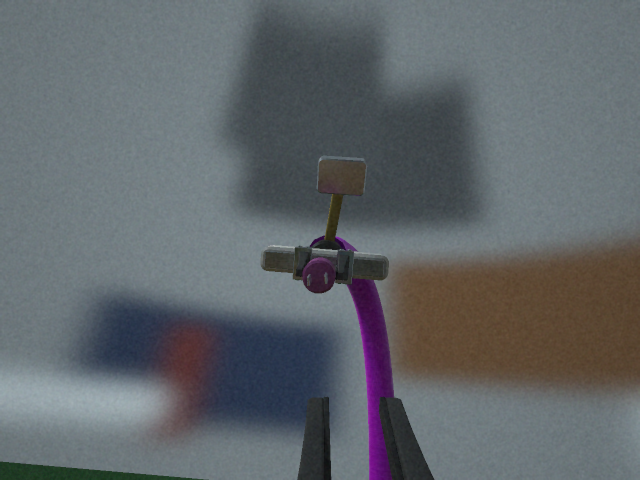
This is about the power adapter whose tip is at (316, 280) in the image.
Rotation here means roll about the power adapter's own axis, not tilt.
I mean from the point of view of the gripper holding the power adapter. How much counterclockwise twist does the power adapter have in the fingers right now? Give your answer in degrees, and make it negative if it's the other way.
-10

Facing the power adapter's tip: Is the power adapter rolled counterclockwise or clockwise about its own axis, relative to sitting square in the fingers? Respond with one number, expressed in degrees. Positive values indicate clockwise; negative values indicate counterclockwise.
-10

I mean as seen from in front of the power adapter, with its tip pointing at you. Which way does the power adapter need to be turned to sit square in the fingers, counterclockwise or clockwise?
clockwise

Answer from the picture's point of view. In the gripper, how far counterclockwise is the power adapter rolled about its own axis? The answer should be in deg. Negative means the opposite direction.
+10
